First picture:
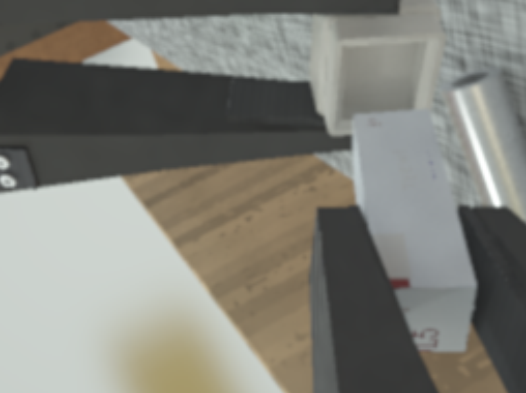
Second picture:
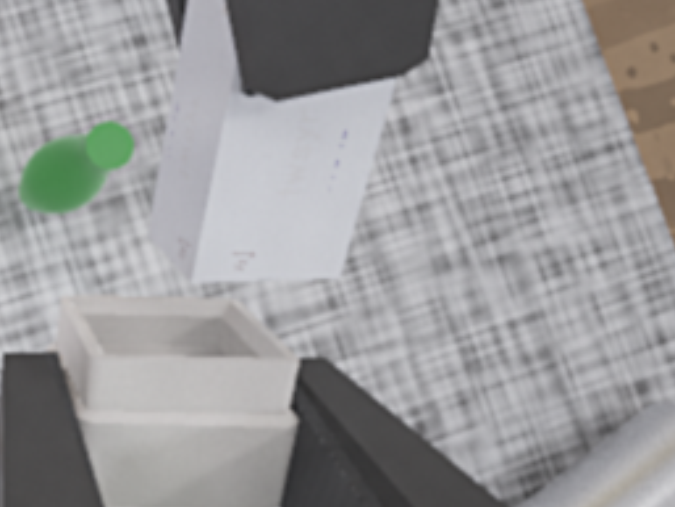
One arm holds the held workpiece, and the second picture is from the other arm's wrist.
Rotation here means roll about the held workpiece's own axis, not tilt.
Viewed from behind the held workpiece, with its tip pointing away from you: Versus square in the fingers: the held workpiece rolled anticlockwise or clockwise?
Anticlockwise

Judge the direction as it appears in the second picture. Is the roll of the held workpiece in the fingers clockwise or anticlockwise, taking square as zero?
Anticlockwise

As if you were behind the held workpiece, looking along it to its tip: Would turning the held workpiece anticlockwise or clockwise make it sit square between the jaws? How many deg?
10° clockwise

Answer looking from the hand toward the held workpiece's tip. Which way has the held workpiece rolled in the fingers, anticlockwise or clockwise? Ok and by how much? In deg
10° anticlockwise

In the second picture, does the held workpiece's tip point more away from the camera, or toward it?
Away
